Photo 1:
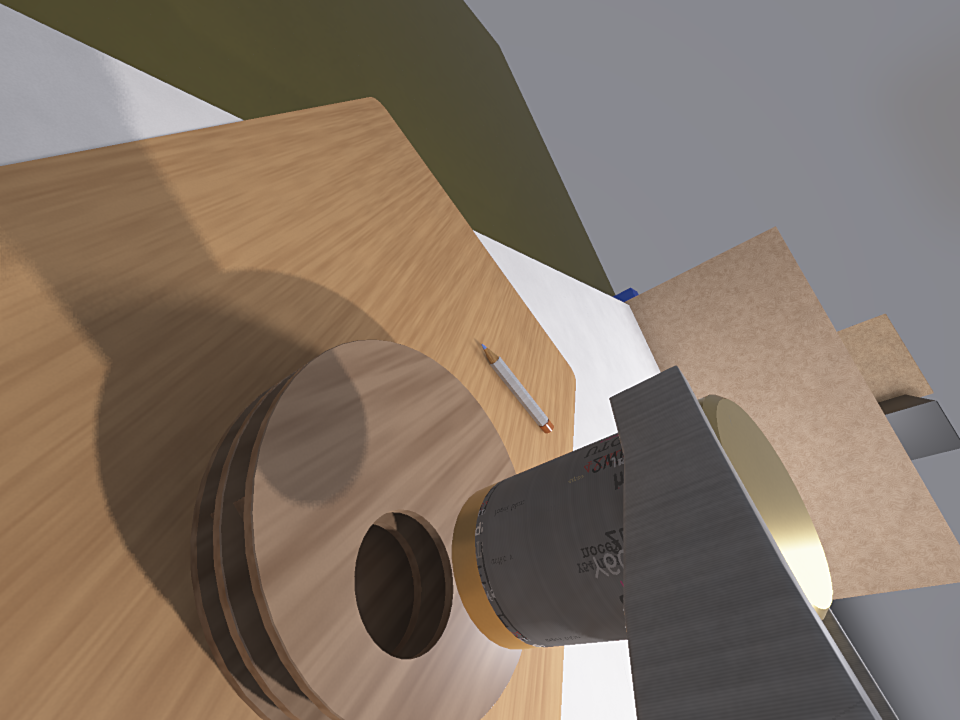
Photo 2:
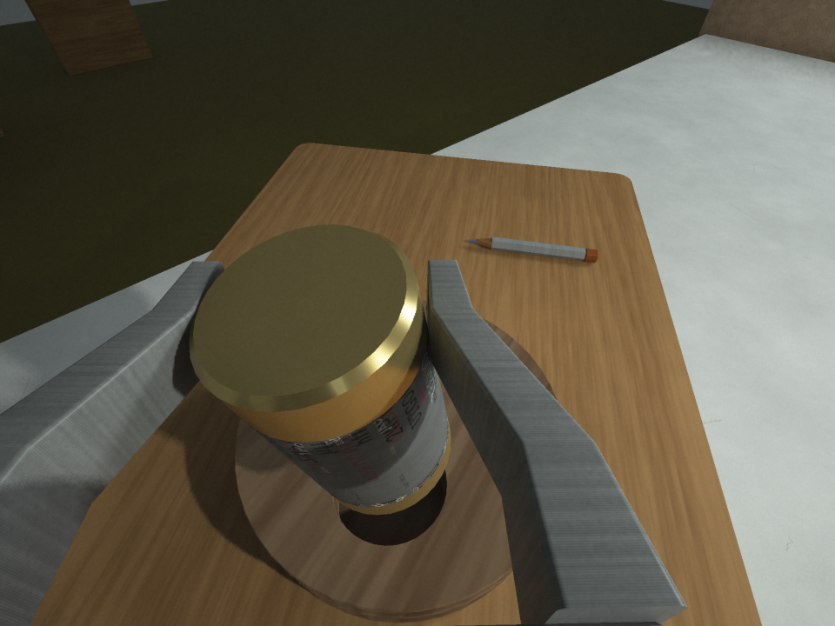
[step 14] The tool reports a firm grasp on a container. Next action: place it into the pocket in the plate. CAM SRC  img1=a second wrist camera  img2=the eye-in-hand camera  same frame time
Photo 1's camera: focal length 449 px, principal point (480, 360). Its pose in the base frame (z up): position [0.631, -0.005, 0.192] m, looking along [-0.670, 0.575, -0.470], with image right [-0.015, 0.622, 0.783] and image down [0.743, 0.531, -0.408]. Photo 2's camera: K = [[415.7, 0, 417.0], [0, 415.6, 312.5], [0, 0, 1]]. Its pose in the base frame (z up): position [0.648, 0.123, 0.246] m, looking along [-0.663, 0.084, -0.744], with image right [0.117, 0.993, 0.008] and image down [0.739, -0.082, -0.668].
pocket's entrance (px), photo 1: (408, 578)
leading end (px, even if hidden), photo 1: (505, 562)
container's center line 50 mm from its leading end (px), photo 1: (638, 527)
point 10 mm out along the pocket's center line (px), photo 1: (428, 573)
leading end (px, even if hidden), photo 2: (384, 443)
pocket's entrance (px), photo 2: (389, 481)
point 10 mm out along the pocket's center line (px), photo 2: (388, 473)
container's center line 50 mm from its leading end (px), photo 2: (345, 376)
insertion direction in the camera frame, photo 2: [-0.01, 0.67, 0.74]
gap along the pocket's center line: 45.4 mm
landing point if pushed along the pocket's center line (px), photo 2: (389, 487)
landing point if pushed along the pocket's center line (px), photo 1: (407, 585)
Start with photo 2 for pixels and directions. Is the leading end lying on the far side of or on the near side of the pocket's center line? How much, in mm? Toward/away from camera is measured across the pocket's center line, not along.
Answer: near side, 2.6 mm
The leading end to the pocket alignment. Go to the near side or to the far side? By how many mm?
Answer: far side, 2.6 mm
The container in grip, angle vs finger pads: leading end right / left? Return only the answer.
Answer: right
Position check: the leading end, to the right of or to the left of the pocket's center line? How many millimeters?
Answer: left, 0.3 mm
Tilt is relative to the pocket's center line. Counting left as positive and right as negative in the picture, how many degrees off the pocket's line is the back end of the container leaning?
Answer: 9°
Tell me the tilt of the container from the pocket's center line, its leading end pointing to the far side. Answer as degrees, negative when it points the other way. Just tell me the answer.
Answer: 3
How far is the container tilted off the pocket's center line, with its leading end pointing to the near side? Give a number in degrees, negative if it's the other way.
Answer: -3
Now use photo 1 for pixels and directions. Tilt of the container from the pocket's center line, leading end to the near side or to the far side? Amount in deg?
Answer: far side, 10°
